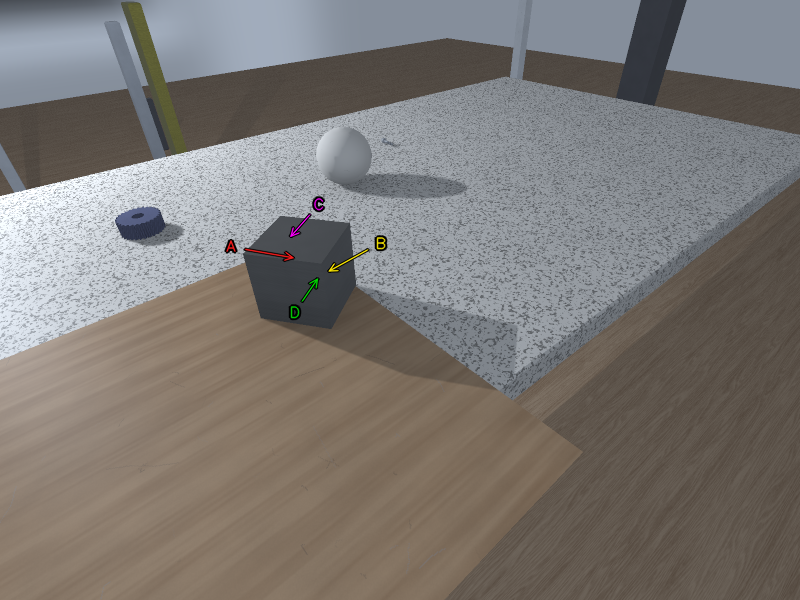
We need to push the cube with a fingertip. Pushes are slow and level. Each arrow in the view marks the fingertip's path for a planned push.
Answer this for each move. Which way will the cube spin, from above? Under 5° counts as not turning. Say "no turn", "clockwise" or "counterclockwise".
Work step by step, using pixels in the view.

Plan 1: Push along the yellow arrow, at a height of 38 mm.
Center of mass: [305, 270]
Path: [367, 249] to [329, 270]
Looking along the push, its line passes 24 mm left of the center of mass.
Pushing on the left turns it clockwise.
Answer: clockwise
